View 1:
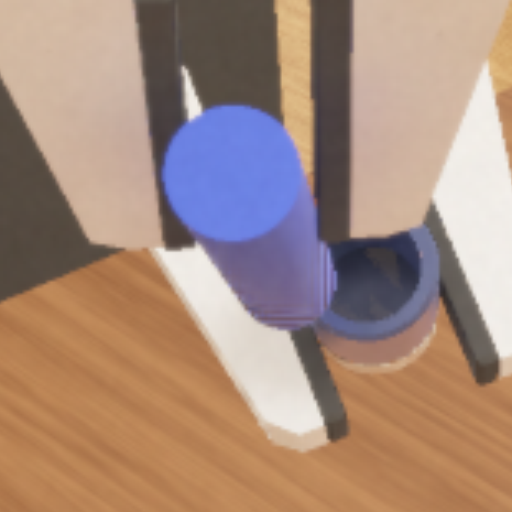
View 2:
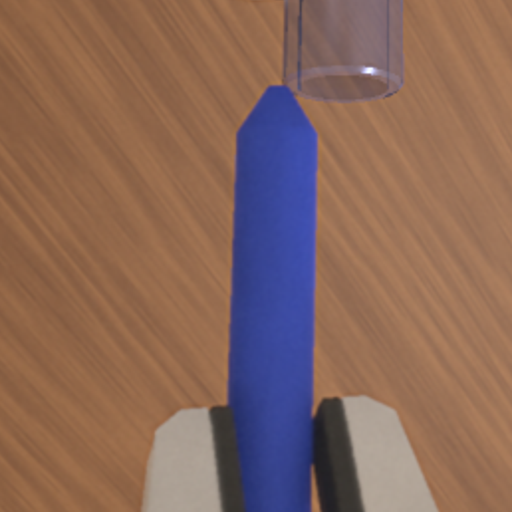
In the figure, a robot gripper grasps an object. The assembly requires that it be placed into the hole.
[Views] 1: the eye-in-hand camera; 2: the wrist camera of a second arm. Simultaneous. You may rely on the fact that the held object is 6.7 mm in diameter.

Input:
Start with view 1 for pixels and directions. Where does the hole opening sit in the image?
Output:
[365, 267]
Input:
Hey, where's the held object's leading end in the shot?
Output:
[289, 288]
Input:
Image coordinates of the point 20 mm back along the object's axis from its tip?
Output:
[268, 245]
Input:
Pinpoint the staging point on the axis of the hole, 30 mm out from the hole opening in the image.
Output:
[349, 187]
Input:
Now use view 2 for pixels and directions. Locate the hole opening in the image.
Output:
[343, 87]
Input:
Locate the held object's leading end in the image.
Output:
[278, 88]
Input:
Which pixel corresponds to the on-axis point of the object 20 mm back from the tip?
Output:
[272, 330]
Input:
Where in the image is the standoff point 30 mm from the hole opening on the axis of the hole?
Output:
[339, 457]
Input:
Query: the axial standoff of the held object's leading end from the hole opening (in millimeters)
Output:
0.2
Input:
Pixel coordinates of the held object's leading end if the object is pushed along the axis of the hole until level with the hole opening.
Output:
[278, 86]
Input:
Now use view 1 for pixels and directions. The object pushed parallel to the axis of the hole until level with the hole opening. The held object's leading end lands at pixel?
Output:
[289, 288]
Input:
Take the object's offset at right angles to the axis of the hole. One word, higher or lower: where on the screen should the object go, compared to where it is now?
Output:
higher
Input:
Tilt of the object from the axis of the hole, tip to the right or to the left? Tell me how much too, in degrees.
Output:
0°
